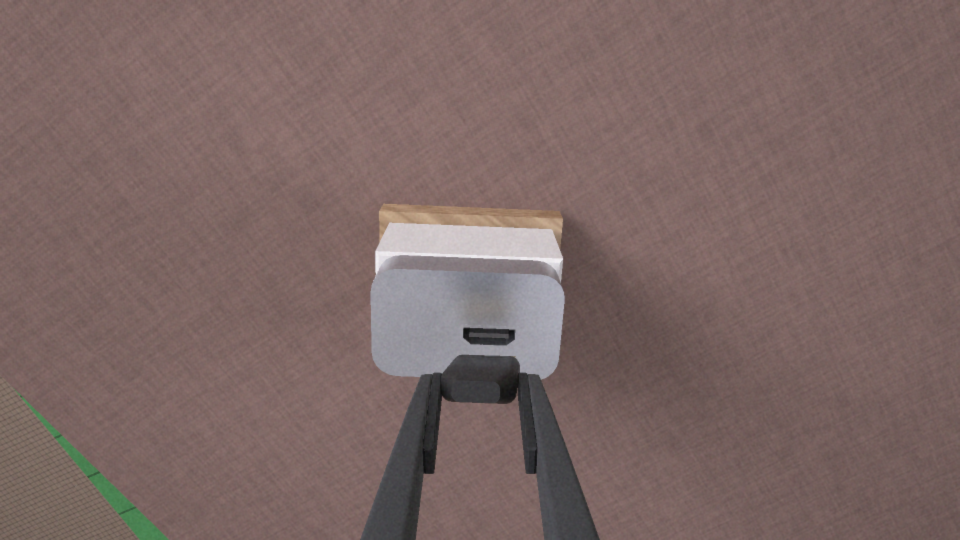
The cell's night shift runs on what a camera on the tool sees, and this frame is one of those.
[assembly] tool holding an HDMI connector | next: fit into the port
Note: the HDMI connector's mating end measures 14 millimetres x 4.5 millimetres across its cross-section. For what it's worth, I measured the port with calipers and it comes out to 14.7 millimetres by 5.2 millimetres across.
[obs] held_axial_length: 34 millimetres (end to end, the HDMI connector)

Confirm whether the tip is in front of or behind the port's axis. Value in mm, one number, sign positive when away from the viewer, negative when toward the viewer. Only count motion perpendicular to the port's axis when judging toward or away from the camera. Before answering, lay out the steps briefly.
Tip at (489, 363), port at (488, 336)
Gap along the axis ≈ 13.6 mm
Pushed straight in, it lands at (488, 340)
Its miss has a component of 3.7 px away from the viewer
Scale that way ≈ 3.18 px/mm
Offset = 3.7 / 3.18 = 1.2 mm
=> 1.2
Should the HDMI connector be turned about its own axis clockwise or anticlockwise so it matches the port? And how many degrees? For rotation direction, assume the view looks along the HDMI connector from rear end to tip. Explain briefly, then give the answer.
Across its tip, its midline runs from (462, 362) to (515, 364)
Matched to the port, that would run from (462, 361) to (515, 365)
So it's rolled about 2° anticlockwise
=> 2 degrees clockwise
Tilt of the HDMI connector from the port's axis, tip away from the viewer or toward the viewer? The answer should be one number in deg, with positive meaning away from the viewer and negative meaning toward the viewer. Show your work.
If it were straight, the HDMI connector would be seen about 29° from end-on
It's seen about 11° from end-on
Its rear end leans 29 - 11 = 18° toward the viewer, so its tip points away from the viewer
=> 18
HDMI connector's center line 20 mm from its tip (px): (481, 378)
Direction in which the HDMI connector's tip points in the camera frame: [0.10, -0.03, 0.99]
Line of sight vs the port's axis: 26 degrees
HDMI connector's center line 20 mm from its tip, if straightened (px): (490, 405)
